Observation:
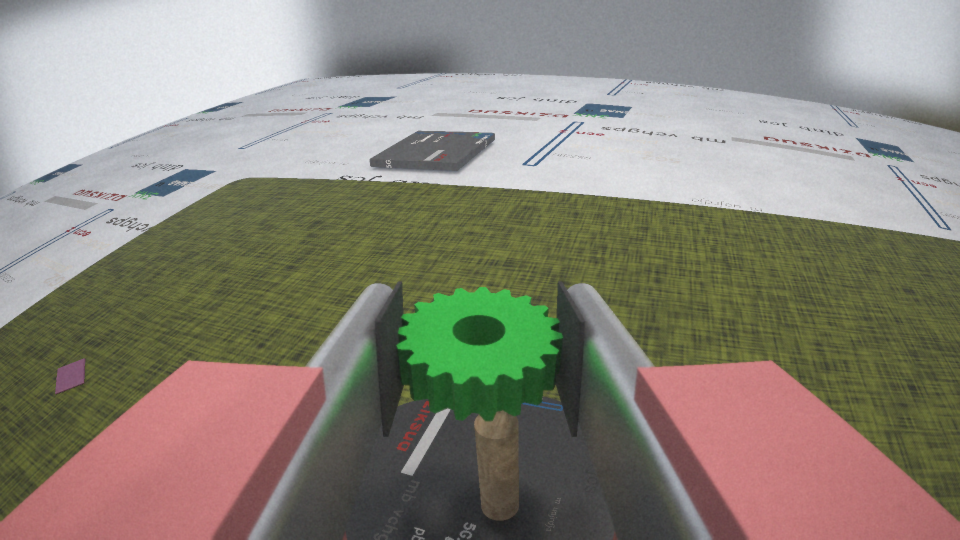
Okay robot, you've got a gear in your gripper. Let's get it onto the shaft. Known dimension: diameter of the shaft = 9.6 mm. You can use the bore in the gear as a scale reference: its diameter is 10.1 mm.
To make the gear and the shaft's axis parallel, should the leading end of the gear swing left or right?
right
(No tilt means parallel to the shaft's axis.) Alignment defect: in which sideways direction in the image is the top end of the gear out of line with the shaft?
Right
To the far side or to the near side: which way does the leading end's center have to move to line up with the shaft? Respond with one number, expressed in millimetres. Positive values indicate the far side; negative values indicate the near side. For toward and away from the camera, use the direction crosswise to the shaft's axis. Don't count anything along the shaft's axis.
-0.1
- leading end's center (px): (479, 365)
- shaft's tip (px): (496, 416)
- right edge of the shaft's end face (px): (508, 415)
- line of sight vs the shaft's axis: 45 deg
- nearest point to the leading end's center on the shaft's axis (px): (493, 364)
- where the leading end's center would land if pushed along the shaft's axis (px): (482, 417)
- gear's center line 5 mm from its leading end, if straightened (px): (477, 345)
